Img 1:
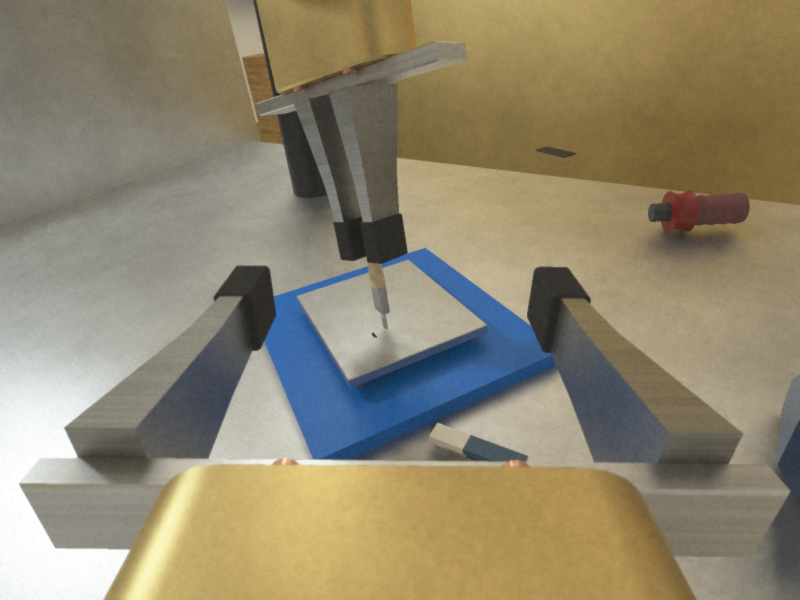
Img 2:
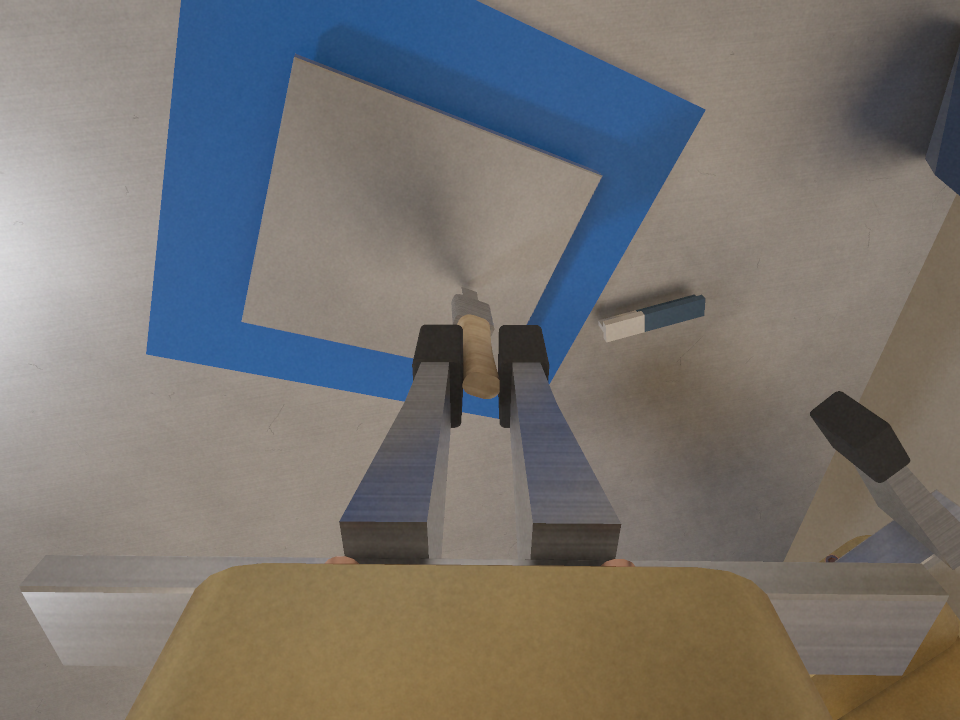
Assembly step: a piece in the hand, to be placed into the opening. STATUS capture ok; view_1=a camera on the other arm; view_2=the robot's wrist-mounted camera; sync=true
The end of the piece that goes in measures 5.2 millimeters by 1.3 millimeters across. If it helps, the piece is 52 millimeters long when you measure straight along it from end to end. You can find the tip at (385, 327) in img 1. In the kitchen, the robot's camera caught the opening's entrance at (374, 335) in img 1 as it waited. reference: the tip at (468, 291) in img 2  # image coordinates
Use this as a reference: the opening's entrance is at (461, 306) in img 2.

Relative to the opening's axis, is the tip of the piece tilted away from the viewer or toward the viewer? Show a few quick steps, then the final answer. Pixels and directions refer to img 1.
If it were straight, the piece would be seen about 55° from end-on
It's seen about 63° from end-on
Its back end leans 63 - 55 = 8° away from the viewer, so its tip points toward the viewer
Answer: Toward
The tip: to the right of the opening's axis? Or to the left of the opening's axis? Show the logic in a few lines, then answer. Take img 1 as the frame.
Tip at (385, 327), opening at (374, 335)
Gap along the axis ≈ 1.8 mm
Pushed straight in, it lands at (385, 330)
Its miss has a component of 12.1 px to the right
Scale that way ≈ 1.97 px/mm
Offset = 12.1 / 1.97 = 6.1 mm
Answer: Right
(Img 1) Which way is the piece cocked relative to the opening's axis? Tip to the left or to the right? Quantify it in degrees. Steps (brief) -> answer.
Tip at (385, 327)
30 mm back along its center line: (376, 272)
If it were straight, that would be at (377, 276)
The difference has a component of 0.8 px to the left
At about 2.09 px/mm, that's 0.8 / 2.09 = 0.4 mm
Its back end leans asin(0.4 / 30) = 1° that way, so its tip points to the right
Answer: 1° right
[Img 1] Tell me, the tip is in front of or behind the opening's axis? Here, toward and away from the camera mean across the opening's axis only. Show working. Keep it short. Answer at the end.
Img 1: tip at (385, 327), opening at (374, 335)
Img 2: tip at (468, 291), opening at (461, 306)
Let g be the gap along the axis, d the offset away from img 1's camera, and s the offset to the right in img 1
s ≈ 6.2 mm
In img 1 it looks 3.0 mm out along the axis: 0.81 g + 0.59 d - 0.01 s = 3.0
In img 2 it looks -3.8 mm out along the axis: 0.53 g - 0.7 d - 0.47 s = -3.8
Solving: g = 1.8 mm, d = 2.7 mm
Answer: Behind
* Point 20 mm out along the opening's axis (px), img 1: (368, 302)
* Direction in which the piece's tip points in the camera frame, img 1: [0.14, 0.90, 0.41]
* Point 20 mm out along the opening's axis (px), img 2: (472, 341)
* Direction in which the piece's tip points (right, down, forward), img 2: [-0.07, -0.53, 0.85]
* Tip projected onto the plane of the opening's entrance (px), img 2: (467, 288)
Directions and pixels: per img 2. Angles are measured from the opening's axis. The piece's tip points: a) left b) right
b
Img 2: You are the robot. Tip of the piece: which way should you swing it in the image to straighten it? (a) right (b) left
b
